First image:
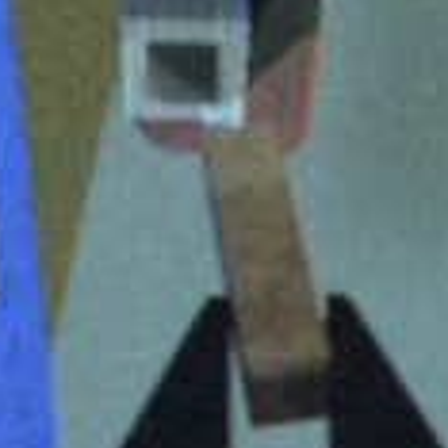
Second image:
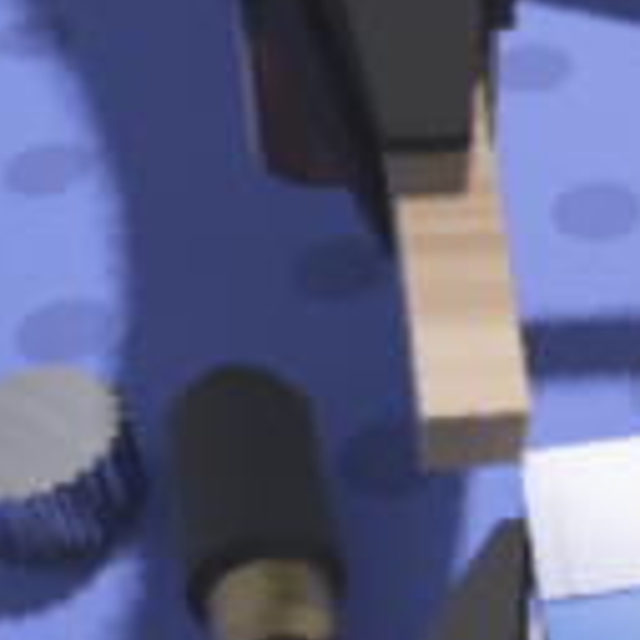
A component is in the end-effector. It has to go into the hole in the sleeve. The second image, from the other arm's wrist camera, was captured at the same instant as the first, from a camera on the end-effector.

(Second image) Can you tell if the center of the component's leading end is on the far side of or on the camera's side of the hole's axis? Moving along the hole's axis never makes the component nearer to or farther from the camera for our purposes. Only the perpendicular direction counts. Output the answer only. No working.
Camera's side

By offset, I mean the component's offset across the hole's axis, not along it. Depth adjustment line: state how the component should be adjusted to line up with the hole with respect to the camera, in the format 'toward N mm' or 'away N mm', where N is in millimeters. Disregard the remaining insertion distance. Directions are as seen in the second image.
away 8.4 mm

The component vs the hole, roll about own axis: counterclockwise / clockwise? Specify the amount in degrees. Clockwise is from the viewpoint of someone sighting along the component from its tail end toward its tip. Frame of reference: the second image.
5° counterclockwise

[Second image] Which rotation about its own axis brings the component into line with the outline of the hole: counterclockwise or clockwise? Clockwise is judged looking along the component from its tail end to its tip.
Clockwise

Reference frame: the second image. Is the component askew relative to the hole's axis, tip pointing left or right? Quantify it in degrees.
1° left

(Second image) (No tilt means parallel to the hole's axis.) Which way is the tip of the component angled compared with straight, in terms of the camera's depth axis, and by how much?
Away from the camera, 7°

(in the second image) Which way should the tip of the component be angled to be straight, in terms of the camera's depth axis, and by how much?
Toward the camera, 7°

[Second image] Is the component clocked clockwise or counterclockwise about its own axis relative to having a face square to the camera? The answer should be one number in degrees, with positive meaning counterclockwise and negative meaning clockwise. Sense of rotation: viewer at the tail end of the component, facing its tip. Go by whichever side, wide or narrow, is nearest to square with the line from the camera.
+6
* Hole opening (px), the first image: (181, 73)
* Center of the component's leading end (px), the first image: (238, 152)
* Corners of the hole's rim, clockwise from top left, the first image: (142, 41), (222, 43), (218, 103), (143, 101)
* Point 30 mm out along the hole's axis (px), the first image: (181, 253)
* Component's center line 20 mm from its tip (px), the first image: (262, 266)
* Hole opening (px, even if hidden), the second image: (605, 490)
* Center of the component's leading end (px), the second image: (474, 441)
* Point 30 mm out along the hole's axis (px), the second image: (558, 252)
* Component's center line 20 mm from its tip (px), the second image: (450, 257)
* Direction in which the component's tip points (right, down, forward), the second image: [0.16, 0.88, -0.44]
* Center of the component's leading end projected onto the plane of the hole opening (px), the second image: (477, 458)
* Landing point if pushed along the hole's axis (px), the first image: (238, 143)

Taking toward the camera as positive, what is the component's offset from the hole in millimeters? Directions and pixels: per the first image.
-11.8 mm

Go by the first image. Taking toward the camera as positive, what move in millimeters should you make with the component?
11.8 mm

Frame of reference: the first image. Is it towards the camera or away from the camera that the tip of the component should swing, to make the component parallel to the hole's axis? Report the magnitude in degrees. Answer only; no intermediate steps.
0°
